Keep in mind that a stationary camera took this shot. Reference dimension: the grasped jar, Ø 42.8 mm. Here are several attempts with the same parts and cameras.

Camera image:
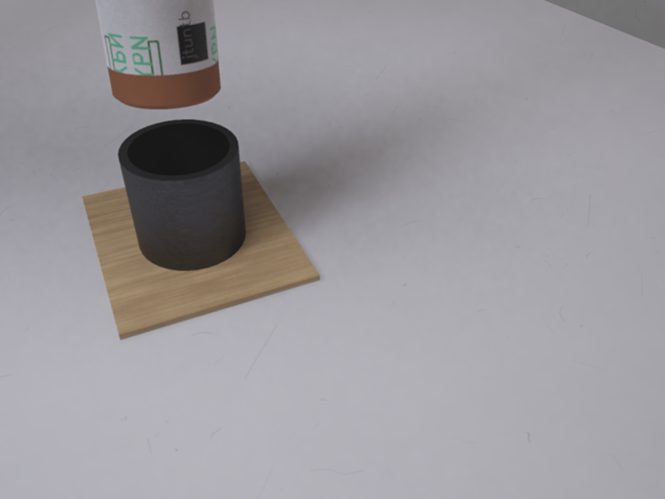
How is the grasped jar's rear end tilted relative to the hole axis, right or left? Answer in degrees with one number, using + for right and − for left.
1
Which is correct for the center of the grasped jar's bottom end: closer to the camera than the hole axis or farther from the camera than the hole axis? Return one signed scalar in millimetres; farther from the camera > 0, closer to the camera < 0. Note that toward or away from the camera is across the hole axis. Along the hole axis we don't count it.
-2.2
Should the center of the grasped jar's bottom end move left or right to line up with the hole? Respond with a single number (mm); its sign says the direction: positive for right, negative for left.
1.0
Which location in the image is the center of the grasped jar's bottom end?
[168, 93]
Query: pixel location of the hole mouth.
[179, 147]
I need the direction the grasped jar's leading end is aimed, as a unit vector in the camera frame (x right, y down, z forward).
[-0.01, 0.85, 0.52]

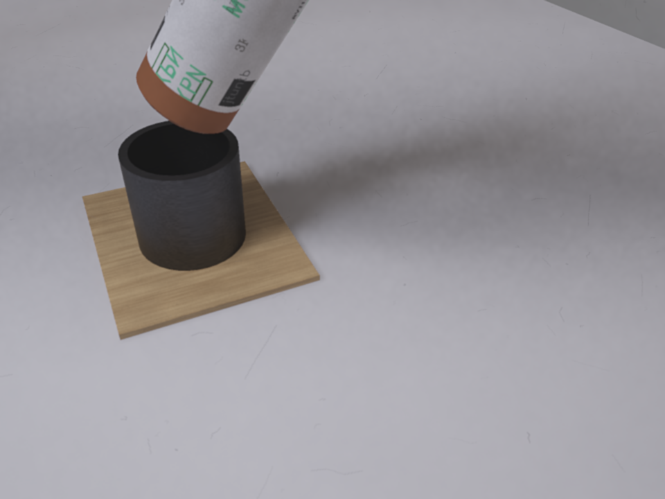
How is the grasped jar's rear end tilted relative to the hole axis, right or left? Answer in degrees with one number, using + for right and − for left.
31
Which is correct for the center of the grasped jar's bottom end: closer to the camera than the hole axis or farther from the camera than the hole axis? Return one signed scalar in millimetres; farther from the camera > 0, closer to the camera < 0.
5.3
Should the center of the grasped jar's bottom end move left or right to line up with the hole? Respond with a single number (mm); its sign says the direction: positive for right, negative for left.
-4.5
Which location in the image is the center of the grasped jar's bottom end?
[183, 101]
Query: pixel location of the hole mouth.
[179, 147]
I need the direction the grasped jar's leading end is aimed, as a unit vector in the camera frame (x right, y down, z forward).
[-0.56, 0.63, 0.53]

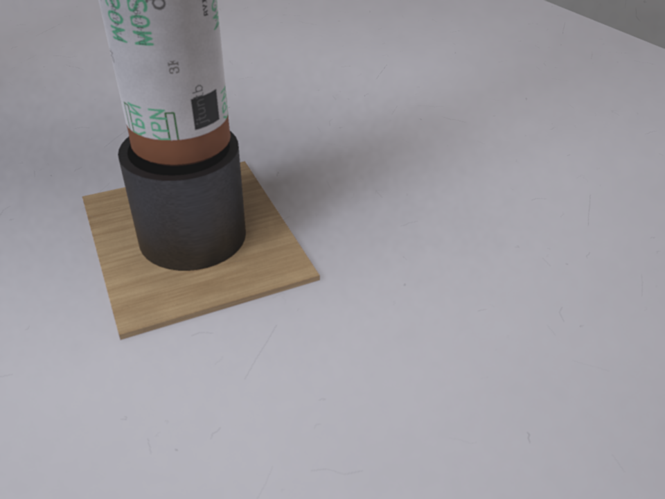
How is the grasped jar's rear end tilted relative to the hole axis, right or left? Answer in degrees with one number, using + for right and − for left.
0
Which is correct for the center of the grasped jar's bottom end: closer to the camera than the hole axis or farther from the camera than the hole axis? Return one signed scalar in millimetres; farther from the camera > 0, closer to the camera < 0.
2.9
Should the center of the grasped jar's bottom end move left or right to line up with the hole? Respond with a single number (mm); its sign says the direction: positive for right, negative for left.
-1.5
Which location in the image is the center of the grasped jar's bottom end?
[181, 141]
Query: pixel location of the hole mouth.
[179, 147]
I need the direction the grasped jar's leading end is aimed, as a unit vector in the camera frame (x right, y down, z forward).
[-0.02, 0.75, 0.66]

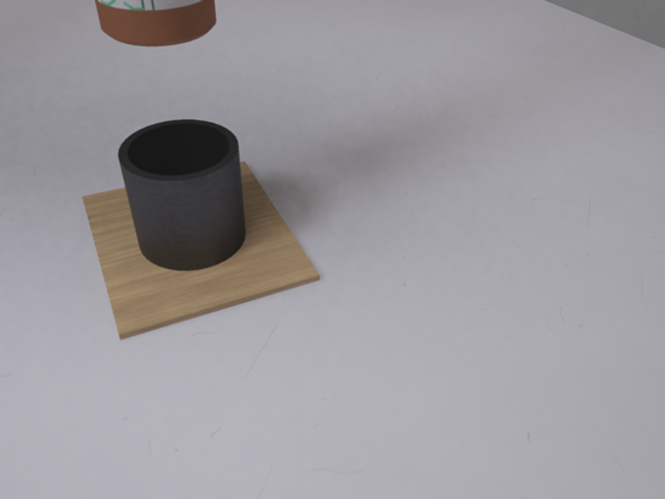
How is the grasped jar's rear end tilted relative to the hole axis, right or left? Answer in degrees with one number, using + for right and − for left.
0
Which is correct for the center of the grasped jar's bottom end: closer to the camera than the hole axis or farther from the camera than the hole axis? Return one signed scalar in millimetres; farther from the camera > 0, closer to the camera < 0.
0.0
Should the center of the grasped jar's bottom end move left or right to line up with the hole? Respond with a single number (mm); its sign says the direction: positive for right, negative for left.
0.0
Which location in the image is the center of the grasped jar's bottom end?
[160, 26]
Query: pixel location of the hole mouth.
[179, 147]
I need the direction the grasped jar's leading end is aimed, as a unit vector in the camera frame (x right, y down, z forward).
[-0.03, 0.76, 0.65]

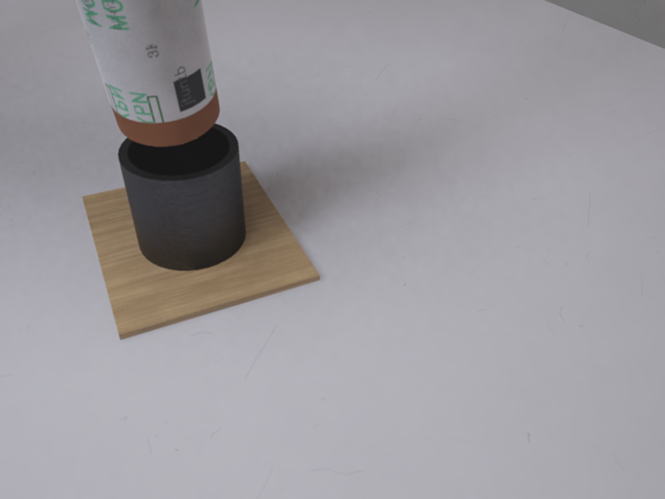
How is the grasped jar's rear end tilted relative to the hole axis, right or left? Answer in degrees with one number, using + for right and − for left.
-4
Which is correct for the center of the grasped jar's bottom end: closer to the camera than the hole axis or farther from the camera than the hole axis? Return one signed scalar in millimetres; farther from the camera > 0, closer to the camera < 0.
2.2
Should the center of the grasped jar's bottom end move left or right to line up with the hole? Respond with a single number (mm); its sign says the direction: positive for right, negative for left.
1.8
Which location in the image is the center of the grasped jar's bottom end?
[169, 116]
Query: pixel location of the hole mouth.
[179, 147]
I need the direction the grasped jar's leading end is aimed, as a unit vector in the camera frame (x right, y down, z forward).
[0.00, 0.65, 0.76]

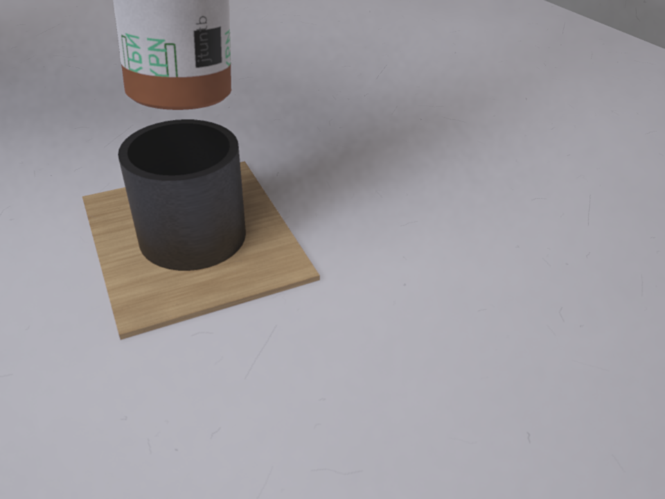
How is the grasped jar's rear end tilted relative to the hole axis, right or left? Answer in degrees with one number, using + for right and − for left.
4
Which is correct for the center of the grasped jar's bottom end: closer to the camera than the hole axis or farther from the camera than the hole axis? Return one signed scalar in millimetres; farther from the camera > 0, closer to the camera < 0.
1.1
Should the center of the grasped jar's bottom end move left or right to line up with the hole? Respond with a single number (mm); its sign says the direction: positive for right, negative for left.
-3.4
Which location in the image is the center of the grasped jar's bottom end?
[179, 93]
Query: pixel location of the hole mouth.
[179, 147]
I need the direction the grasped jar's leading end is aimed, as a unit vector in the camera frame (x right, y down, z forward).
[-0.06, 0.84, 0.54]

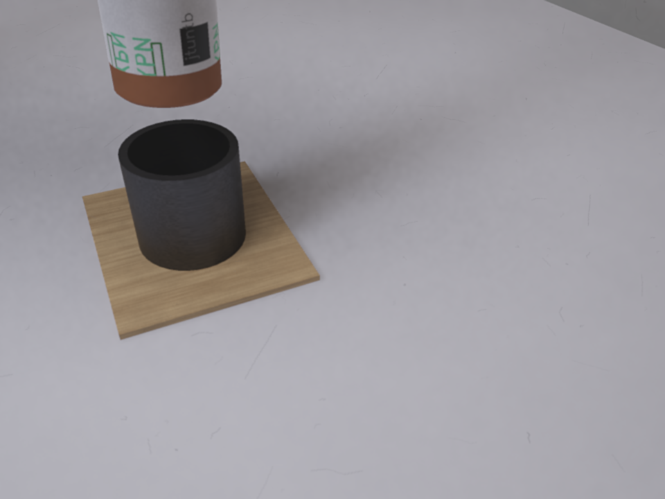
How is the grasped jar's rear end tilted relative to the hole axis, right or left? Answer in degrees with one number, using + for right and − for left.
2
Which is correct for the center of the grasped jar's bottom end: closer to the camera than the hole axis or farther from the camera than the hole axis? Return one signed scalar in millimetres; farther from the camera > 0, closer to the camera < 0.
0.1
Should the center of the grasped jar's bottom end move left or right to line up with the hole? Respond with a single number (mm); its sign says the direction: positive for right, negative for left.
0.2
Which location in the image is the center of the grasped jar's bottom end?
[169, 88]
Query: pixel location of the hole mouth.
[179, 147]
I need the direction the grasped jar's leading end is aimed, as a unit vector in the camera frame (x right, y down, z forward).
[-0.04, 0.79, 0.61]

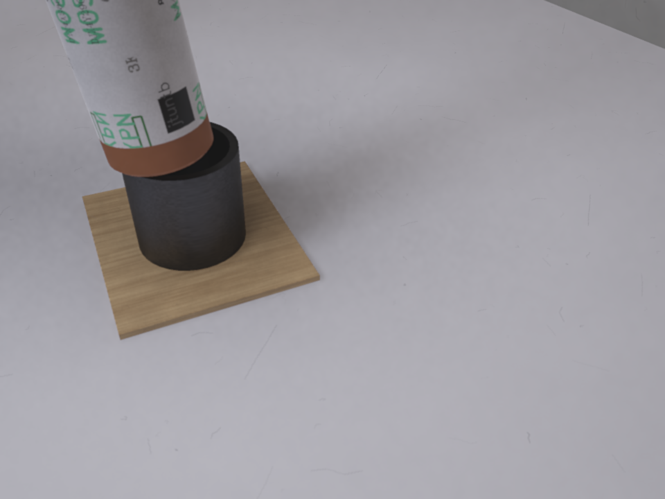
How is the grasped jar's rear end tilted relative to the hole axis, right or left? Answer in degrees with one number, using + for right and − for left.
-7
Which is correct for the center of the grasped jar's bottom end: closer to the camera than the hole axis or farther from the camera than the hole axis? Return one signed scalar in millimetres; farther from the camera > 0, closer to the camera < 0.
-15.3
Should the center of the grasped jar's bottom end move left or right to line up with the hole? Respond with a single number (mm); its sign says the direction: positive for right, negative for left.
7.1
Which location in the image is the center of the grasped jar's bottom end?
[162, 151]
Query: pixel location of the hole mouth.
[179, 147]
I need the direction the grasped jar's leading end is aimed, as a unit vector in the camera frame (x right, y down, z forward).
[0.10, 0.78, 0.62]
